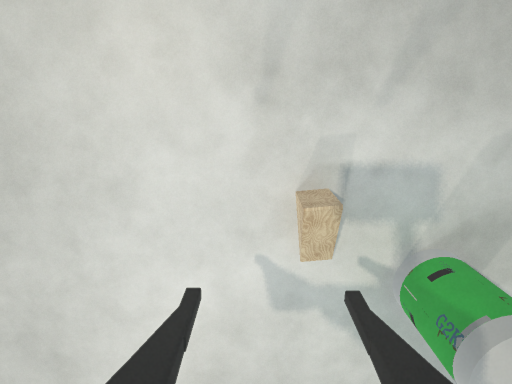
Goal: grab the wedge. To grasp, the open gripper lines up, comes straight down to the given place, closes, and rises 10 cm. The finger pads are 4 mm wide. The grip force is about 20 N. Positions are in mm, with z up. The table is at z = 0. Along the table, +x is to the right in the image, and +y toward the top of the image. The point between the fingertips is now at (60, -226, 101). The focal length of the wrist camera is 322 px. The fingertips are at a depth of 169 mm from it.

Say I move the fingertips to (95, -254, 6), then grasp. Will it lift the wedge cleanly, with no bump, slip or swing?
No.
